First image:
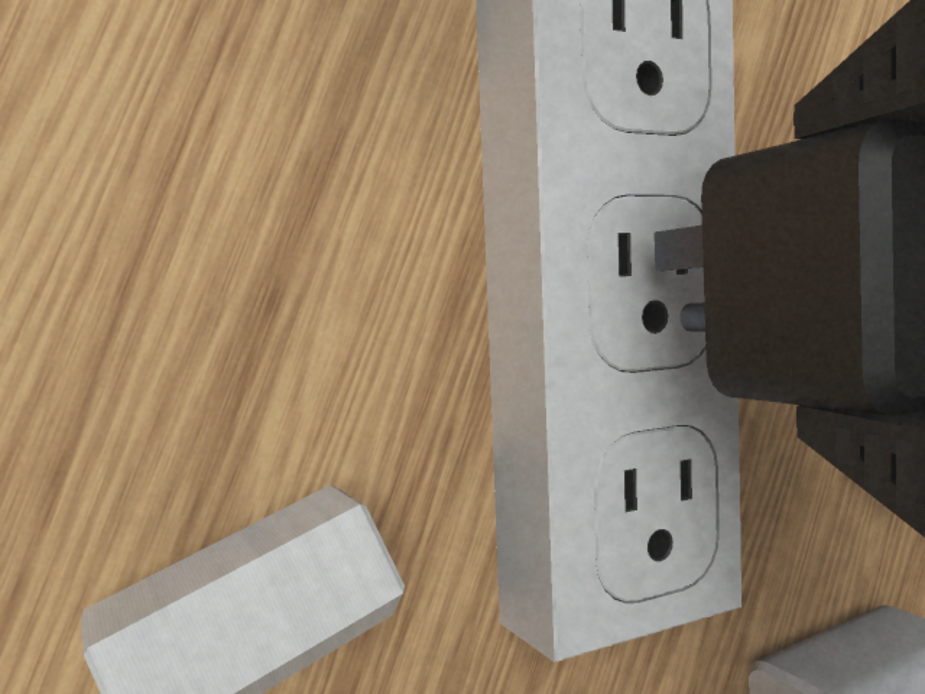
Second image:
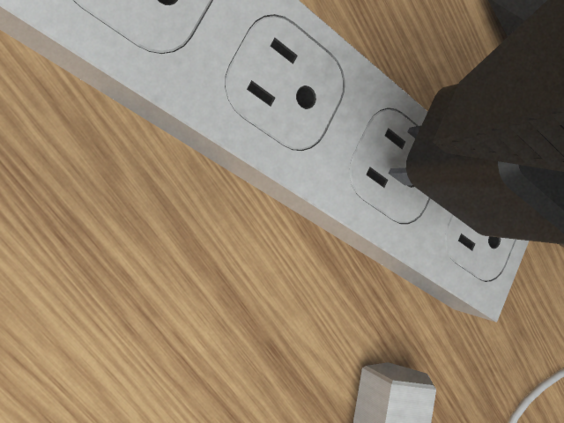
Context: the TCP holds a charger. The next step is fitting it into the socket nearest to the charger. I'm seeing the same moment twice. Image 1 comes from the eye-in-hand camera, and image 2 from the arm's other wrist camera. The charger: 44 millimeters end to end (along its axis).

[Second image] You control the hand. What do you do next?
It's lined up and straight, so slide it straight in.
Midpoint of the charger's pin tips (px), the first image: [687, 282]
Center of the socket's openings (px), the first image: [654, 283]
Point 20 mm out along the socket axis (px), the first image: [741, 280]
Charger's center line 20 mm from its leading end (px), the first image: [785, 276]
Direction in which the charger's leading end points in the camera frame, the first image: [-0.45, -0.03, 0.89]
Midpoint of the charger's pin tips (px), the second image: [418, 166]
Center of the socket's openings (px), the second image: [398, 167]
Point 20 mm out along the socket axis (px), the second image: [451, 165]
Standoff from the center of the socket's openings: 8.3 mm
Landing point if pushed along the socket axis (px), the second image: [398, 167]
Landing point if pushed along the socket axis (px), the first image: [654, 283]
